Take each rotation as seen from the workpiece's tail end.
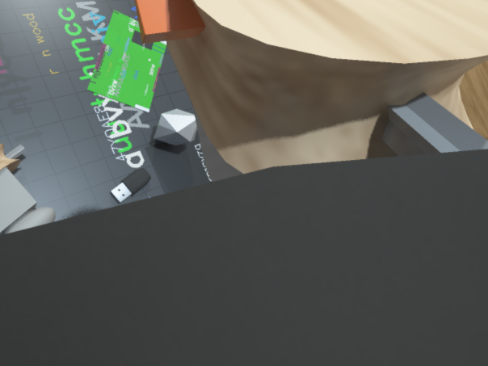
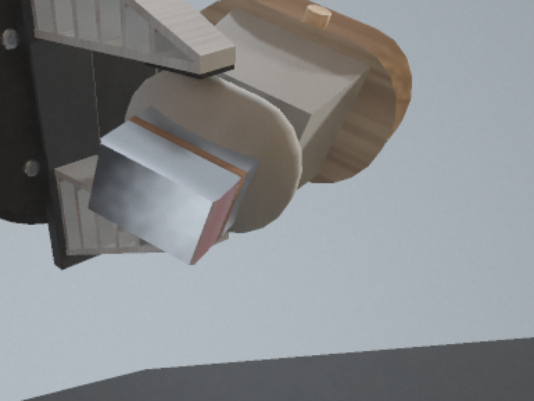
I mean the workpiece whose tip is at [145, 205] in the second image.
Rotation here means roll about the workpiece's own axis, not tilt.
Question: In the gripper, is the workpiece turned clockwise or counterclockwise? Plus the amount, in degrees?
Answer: 19° counterclockwise
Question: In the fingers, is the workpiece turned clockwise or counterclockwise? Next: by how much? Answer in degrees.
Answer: 19° counterclockwise
